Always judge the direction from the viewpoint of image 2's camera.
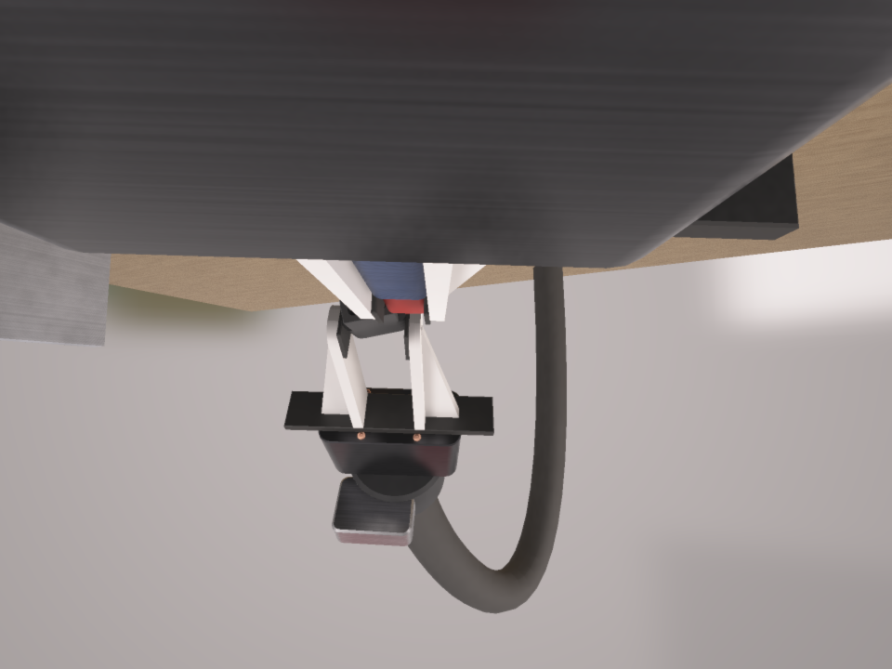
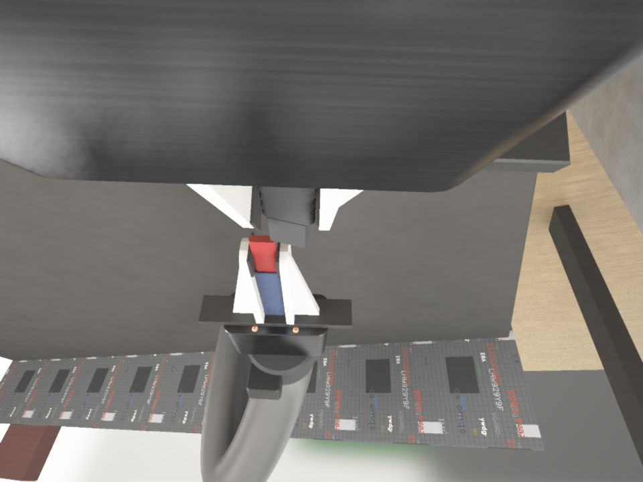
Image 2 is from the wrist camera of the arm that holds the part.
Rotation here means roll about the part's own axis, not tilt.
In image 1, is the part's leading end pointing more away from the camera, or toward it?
Toward
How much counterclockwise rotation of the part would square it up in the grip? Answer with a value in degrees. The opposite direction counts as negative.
+13
